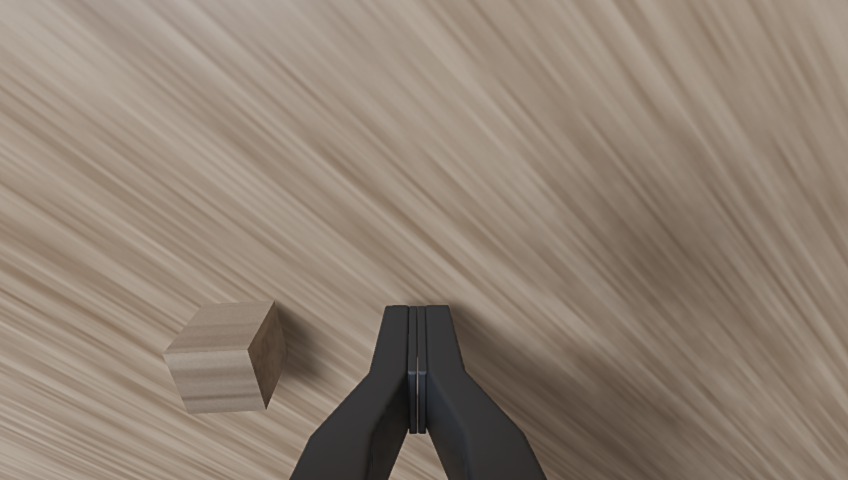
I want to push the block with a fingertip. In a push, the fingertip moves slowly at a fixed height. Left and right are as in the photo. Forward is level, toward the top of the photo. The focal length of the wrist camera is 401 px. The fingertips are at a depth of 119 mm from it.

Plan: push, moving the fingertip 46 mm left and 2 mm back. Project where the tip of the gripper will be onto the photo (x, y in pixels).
(264, 342)

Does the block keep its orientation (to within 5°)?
Yes.

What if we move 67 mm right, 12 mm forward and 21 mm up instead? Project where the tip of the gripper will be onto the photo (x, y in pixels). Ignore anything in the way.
(694, 348)
